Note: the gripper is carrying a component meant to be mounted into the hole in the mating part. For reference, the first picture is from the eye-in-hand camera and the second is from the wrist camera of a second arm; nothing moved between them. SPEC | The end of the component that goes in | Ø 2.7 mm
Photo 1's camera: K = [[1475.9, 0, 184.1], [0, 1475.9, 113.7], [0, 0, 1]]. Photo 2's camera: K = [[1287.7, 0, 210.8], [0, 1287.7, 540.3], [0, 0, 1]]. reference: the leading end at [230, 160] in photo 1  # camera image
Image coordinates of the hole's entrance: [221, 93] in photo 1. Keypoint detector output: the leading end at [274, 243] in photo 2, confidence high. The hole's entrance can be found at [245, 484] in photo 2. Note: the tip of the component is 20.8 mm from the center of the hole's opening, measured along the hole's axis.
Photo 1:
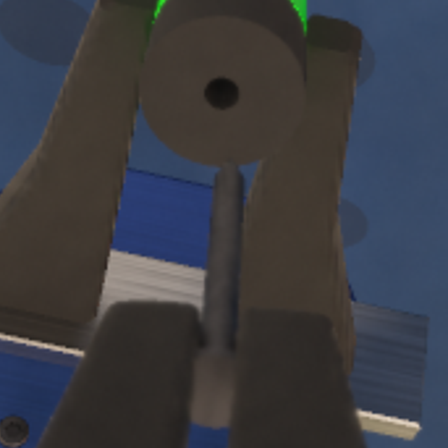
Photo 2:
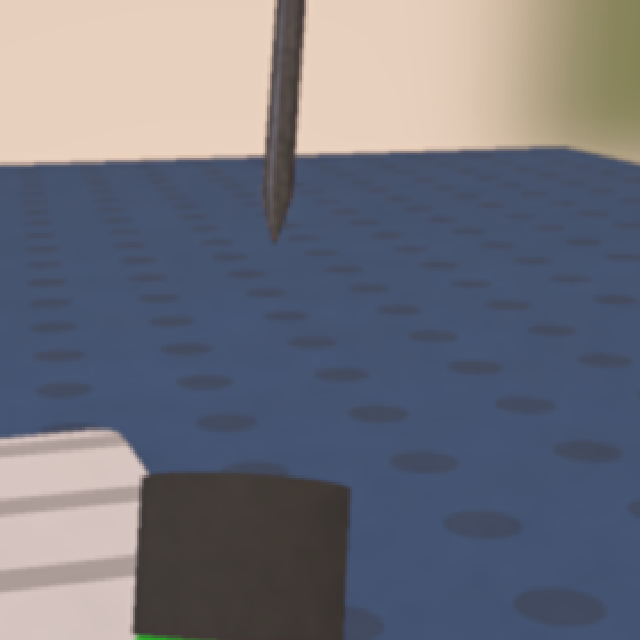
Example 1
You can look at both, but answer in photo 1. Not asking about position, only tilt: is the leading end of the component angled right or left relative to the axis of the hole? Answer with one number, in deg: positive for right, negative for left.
-1
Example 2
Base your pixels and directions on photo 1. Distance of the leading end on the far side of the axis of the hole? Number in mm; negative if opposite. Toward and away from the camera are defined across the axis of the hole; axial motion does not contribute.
-3.6
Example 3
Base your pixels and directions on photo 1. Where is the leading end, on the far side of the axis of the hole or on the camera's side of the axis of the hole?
camera's side
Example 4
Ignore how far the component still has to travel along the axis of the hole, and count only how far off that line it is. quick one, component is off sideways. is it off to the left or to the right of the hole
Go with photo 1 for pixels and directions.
to the right
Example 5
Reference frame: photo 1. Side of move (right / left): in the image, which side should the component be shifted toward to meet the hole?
Left
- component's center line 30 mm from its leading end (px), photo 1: [217, 358]
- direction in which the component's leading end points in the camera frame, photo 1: [0.06, -0.43, 0.90]
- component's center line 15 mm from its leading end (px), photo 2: [286, 69]
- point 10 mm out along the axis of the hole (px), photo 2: [252, 361]
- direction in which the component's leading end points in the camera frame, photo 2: [-0.07, 1.00, -0.07]
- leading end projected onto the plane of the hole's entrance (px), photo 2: [260, 489]
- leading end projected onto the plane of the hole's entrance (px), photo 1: [241, 63]
